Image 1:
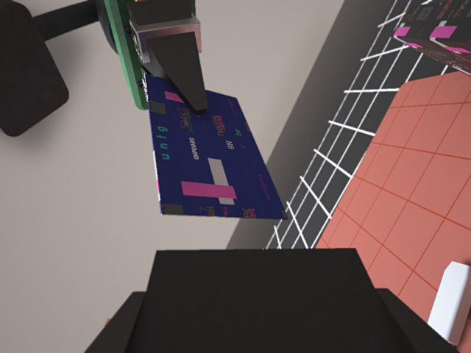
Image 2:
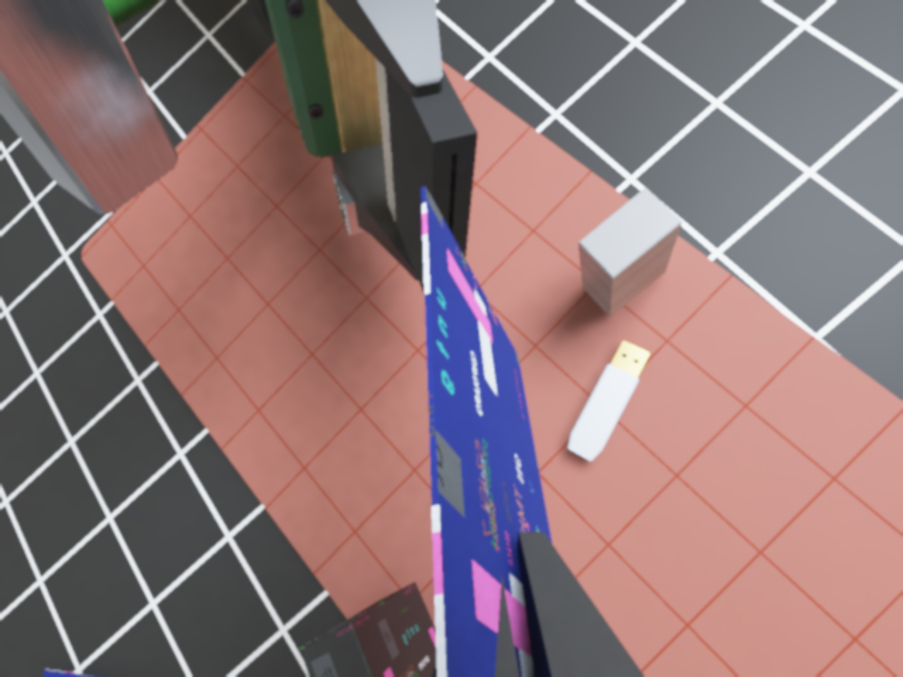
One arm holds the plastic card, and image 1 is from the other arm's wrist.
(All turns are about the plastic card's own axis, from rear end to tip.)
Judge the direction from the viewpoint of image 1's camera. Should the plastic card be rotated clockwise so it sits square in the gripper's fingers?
no
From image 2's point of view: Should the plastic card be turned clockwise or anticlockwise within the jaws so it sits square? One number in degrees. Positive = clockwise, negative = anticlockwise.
23
